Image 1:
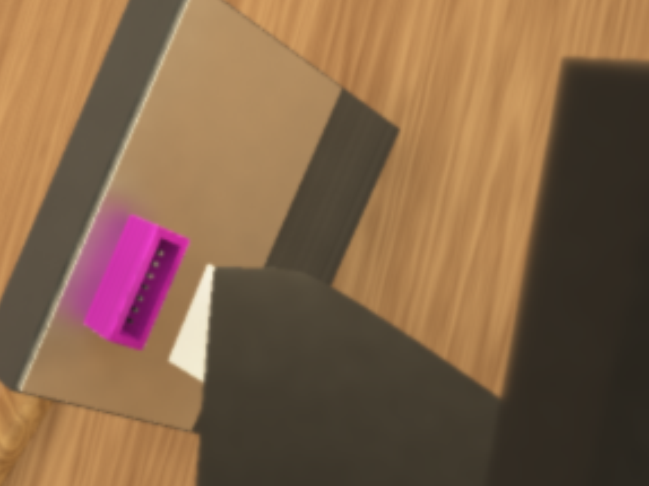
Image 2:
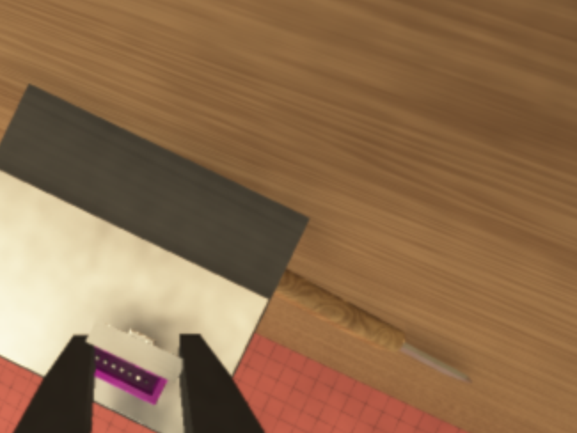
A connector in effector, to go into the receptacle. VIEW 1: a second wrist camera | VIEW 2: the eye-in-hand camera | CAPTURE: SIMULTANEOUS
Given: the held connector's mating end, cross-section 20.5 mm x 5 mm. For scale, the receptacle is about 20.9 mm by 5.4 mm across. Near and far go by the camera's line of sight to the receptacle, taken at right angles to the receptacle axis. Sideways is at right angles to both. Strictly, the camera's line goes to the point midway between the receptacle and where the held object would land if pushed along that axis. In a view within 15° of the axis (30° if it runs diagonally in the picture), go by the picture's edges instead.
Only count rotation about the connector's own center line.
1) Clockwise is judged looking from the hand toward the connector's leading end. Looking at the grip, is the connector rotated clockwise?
Yes
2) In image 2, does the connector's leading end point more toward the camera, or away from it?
Away
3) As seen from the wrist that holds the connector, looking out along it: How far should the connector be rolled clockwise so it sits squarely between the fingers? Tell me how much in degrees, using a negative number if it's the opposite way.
-26
